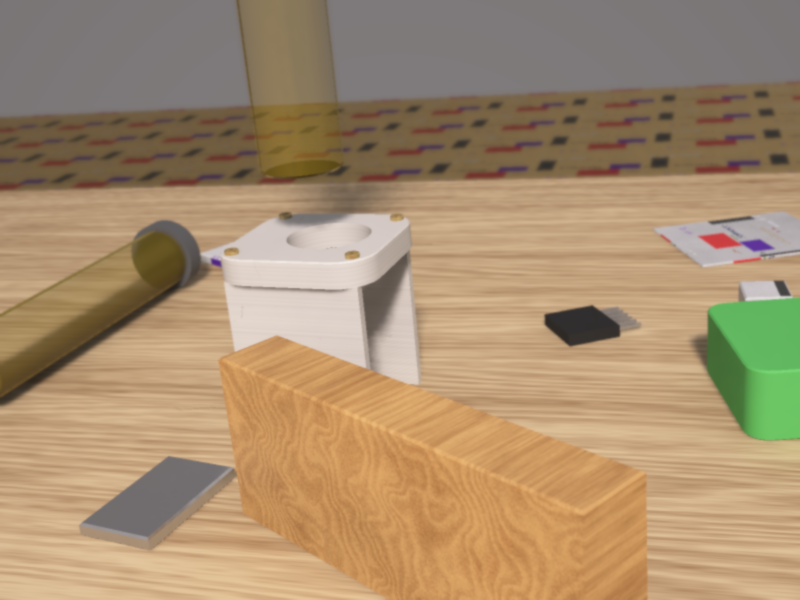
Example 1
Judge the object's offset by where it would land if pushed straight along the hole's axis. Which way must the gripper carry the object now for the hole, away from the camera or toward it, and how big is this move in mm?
Away from the camera, 3.7 mm.

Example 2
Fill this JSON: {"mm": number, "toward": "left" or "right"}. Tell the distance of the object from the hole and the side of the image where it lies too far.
{"mm": 5.4, "toward": "left"}

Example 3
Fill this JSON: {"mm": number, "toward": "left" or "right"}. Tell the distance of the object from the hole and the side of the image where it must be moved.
{"mm": 5.4, "toward": "right"}

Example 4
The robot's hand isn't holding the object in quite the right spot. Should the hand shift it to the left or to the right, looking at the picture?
It should shift it to the right.
